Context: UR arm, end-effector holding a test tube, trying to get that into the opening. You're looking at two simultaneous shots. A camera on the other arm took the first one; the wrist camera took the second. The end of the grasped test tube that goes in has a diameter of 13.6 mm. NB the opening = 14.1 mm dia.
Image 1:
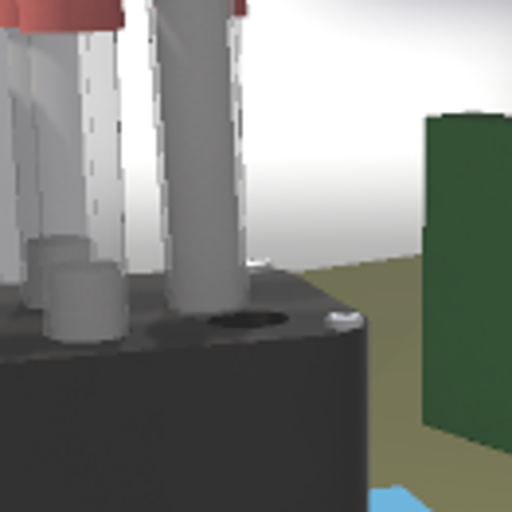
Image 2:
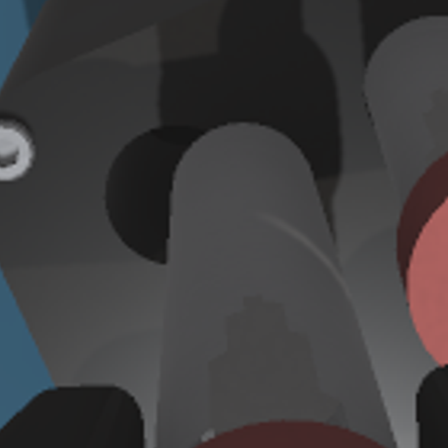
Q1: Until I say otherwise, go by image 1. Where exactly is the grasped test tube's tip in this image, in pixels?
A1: x=208, y=307
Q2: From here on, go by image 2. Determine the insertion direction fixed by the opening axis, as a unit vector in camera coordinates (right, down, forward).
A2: [0.04, -0.20, 0.98]
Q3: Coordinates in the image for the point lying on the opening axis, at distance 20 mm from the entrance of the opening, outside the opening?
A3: x=171, y=261
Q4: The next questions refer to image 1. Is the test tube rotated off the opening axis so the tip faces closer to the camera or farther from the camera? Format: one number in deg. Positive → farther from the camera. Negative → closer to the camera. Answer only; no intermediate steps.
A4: 5
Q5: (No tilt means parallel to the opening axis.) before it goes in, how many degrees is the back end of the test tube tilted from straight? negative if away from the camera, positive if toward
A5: +5°
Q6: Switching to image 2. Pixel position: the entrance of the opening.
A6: x=177, y=196
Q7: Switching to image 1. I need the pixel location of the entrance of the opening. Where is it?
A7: x=247, y=319
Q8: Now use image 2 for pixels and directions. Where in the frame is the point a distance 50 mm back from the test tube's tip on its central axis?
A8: x=260, y=334
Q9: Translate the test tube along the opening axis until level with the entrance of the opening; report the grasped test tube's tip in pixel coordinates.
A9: x=243, y=185
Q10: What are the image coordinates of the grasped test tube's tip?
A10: x=243, y=191
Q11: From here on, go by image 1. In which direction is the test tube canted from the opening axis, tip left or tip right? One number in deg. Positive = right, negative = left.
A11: 2
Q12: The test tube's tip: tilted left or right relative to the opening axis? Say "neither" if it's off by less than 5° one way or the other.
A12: neither
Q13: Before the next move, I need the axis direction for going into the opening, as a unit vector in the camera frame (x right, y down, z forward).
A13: [0.03, 0.96, 0.27]
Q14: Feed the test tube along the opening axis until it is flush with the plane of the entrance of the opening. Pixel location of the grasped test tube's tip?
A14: x=208, y=320
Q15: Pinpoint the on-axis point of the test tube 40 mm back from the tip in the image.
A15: x=193, y=64
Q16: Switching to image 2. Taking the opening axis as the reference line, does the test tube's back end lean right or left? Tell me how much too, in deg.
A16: Right, 1°
